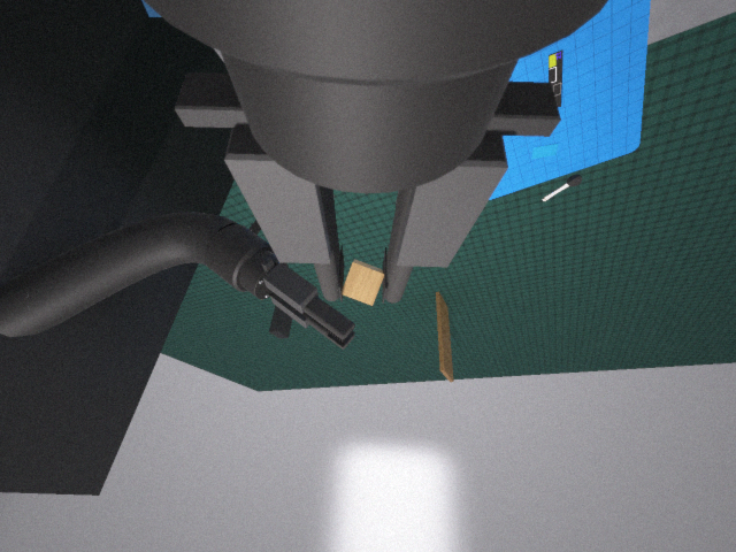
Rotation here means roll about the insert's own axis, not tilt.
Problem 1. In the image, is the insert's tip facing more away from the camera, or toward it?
Away
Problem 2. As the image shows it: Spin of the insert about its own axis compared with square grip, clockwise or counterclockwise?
Clockwise
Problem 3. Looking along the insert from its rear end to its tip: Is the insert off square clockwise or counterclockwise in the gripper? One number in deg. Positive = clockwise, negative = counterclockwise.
19
